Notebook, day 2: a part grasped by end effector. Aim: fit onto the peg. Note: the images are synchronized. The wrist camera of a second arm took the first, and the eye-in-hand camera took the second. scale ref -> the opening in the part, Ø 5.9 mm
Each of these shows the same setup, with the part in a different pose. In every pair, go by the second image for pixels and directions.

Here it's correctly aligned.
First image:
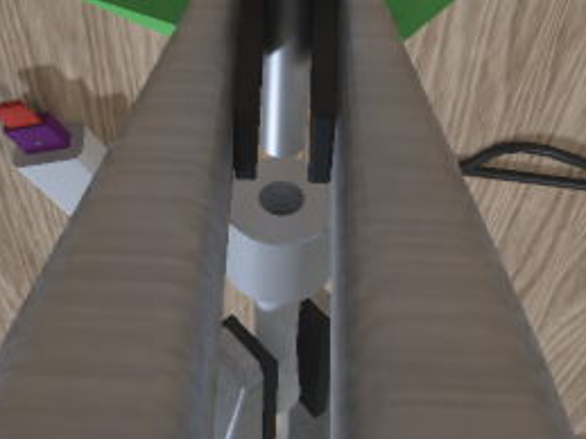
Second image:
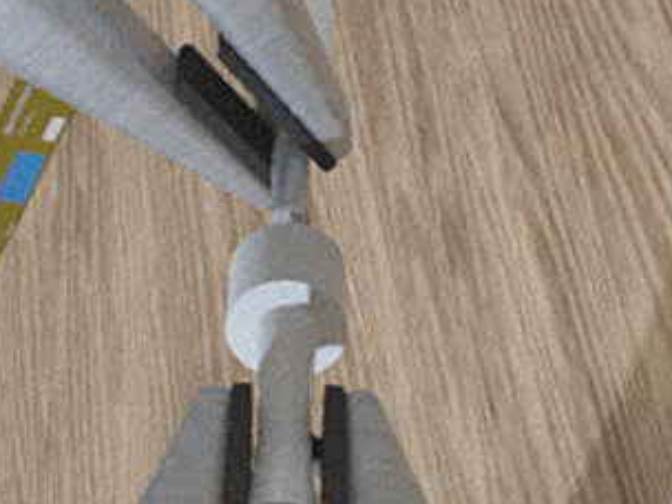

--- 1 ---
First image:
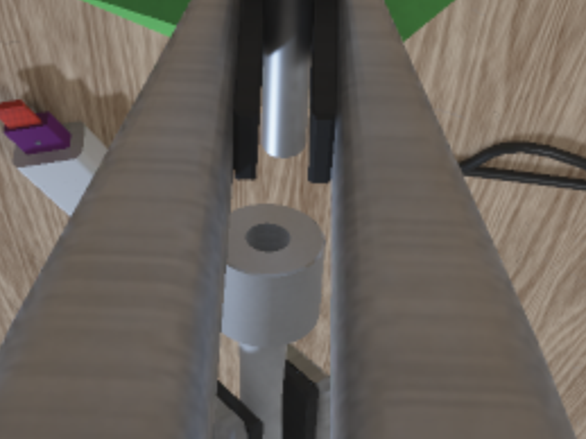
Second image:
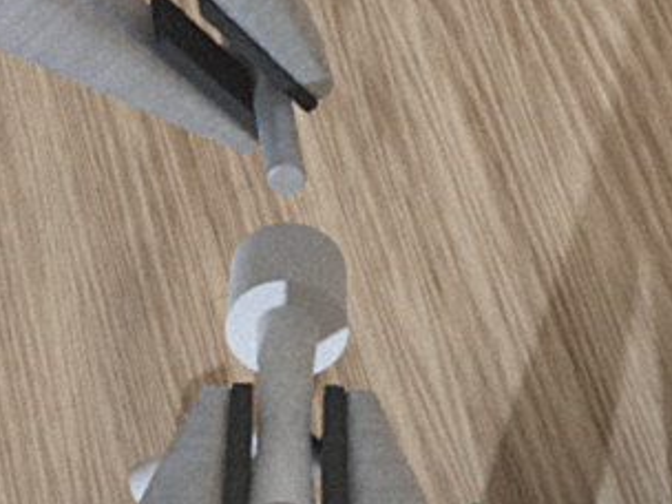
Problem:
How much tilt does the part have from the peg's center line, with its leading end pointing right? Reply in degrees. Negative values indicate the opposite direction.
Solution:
+7
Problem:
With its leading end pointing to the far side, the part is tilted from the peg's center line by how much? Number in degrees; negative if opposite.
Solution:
+10
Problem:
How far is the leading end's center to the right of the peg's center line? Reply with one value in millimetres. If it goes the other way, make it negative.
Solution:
-2
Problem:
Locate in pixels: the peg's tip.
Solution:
x=287, y=180
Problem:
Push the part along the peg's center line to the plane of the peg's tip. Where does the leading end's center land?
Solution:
x=273, y=182
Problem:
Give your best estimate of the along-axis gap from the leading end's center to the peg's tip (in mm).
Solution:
17

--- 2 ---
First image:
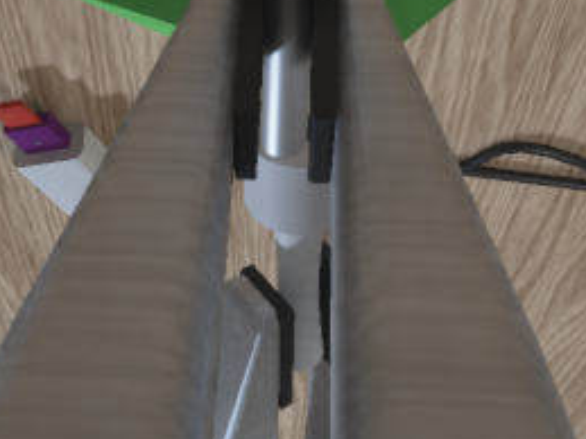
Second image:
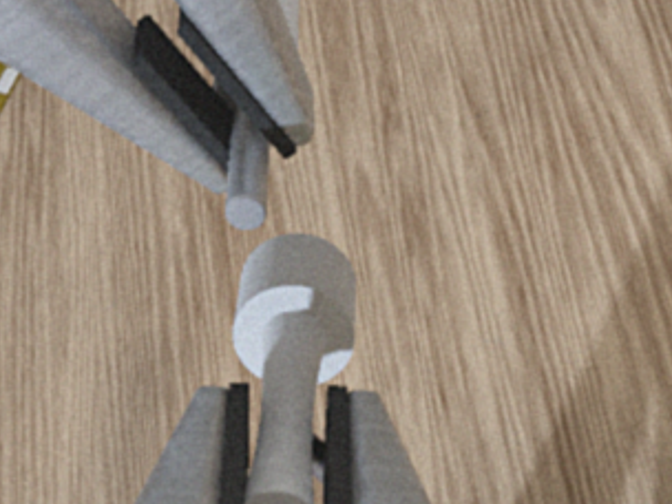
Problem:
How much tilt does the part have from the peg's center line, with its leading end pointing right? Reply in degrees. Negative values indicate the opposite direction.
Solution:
+2
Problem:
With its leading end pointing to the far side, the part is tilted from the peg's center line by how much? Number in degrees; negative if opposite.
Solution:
+5
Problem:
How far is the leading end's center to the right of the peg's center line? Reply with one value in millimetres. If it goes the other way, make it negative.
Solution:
+7
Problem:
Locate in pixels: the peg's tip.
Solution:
x=245, y=214
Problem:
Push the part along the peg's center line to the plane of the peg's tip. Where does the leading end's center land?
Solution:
x=299, y=253
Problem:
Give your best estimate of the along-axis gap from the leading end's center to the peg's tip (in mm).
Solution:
6

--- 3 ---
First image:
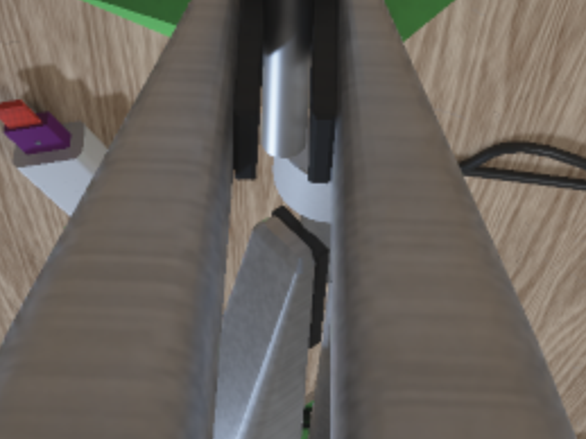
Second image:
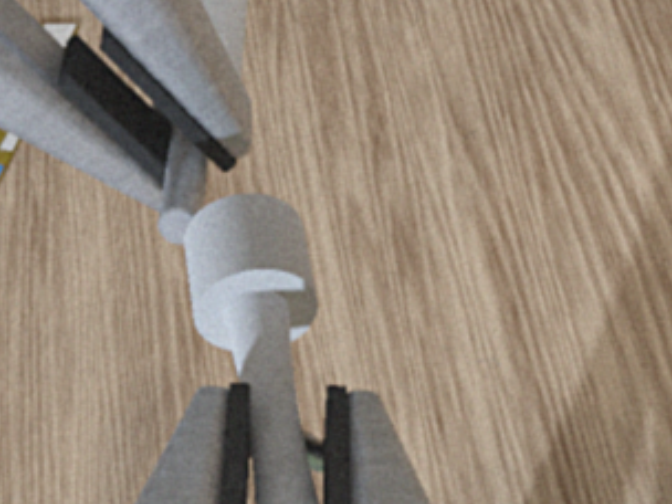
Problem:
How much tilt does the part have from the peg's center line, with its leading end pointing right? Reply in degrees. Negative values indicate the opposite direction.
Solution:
-10
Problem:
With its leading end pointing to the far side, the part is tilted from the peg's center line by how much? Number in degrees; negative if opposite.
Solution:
-12
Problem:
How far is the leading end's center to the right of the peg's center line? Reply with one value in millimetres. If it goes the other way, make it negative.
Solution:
+8
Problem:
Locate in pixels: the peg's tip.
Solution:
x=179, y=227
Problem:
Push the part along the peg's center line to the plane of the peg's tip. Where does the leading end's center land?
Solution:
x=244, y=226
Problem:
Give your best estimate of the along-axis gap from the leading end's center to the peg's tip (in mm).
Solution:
2
